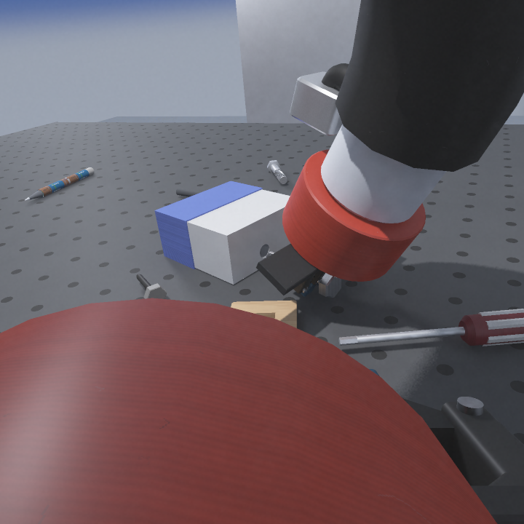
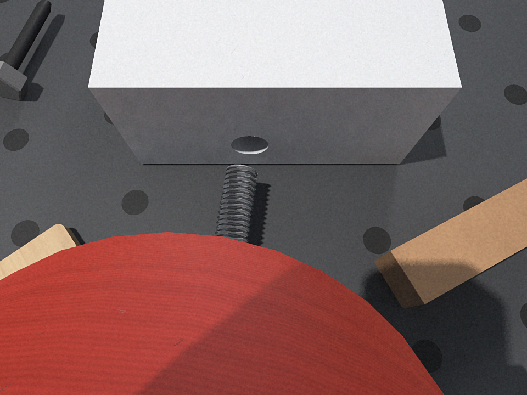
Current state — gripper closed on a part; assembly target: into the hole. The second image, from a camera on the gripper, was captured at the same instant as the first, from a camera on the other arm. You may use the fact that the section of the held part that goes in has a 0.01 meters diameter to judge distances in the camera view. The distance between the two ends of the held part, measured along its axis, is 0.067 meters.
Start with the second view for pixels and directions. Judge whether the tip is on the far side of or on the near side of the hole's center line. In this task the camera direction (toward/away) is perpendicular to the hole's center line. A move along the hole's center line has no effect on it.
far side

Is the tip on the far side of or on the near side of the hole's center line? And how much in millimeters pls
far side, 2.3 mm

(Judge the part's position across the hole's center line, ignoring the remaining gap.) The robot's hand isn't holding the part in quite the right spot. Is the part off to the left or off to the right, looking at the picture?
It's off to the left.

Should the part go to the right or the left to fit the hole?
It should go to the right.
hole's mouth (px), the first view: (264, 251)
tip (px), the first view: (269, 257)
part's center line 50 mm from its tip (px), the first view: (316, 278)
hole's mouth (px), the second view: (249, 145)
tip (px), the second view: (242, 171)
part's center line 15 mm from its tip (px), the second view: (234, 218)
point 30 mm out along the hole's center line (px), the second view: (248, 242)
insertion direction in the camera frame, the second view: [0.00, -0.94, 0.35]
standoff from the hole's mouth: 7.5 mm
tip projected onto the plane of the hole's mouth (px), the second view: (242, 148)
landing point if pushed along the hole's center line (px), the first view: (262, 254)

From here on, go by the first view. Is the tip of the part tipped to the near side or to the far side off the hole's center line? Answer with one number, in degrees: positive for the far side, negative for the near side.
6

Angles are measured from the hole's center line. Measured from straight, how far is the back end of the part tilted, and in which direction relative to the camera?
6°, toward the camera
